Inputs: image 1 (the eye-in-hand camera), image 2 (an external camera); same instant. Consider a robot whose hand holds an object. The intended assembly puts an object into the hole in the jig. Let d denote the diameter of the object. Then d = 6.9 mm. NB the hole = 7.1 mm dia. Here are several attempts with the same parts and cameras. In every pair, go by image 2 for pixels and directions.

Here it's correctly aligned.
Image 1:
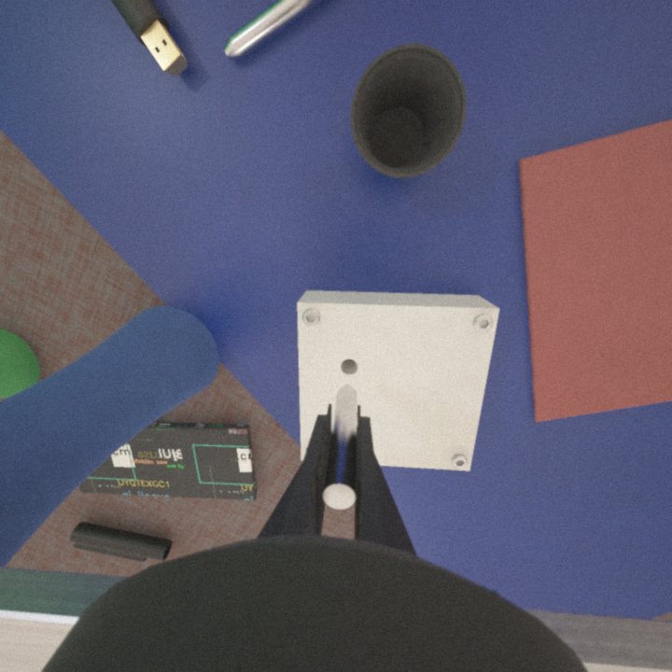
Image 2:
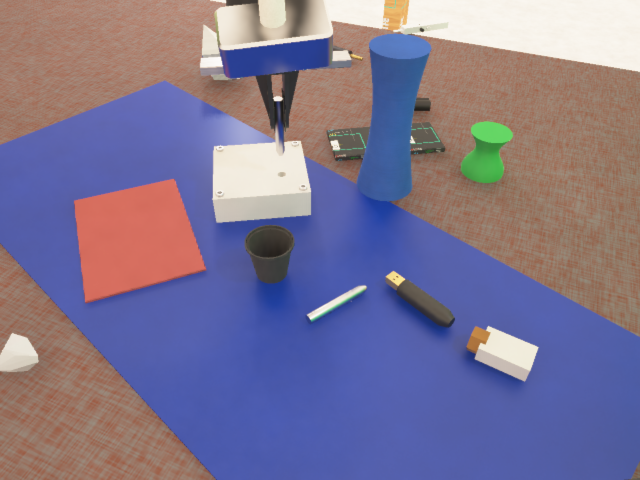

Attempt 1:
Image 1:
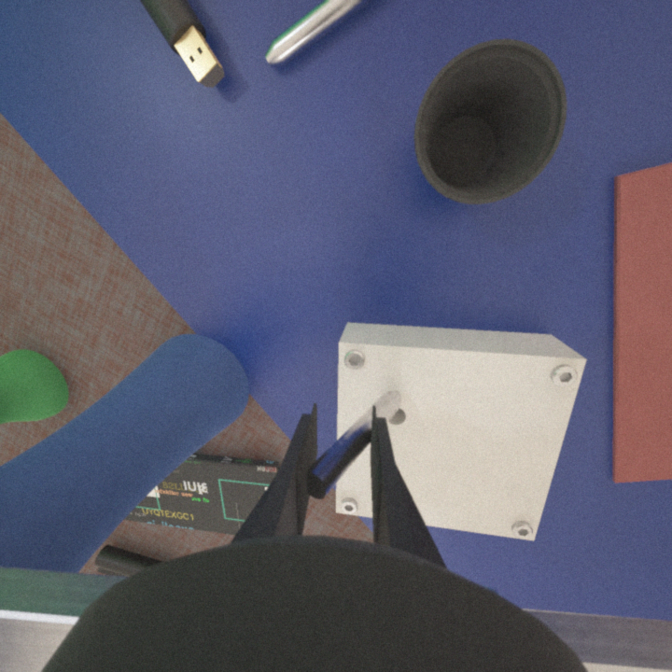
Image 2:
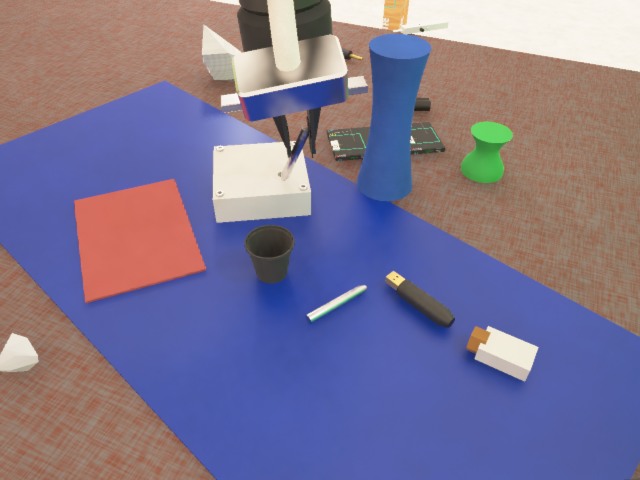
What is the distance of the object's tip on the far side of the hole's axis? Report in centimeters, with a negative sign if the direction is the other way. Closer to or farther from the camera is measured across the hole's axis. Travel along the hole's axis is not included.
-0.9

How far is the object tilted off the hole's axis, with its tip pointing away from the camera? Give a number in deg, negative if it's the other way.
-1

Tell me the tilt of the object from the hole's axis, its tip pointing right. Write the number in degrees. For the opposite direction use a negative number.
-23
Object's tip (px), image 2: (283, 179)
